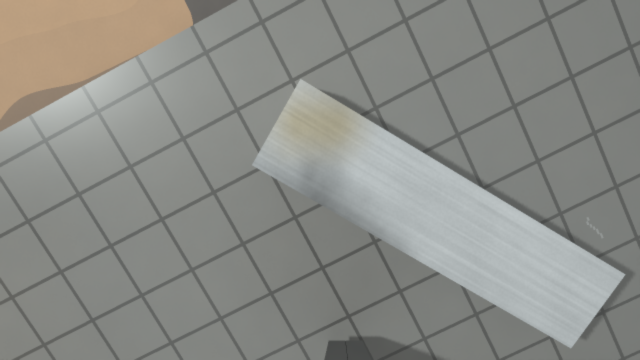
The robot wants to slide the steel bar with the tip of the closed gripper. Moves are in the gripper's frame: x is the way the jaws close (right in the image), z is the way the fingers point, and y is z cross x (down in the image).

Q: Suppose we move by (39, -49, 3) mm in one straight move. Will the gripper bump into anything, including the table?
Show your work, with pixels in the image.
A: Path of the gripper's tip: (345, 350) to (452, 228)
Height above the table: 7 mm to 7 mm
After 40 mm, a finger hits the steel bar at (440, 271).
Answer: Yes
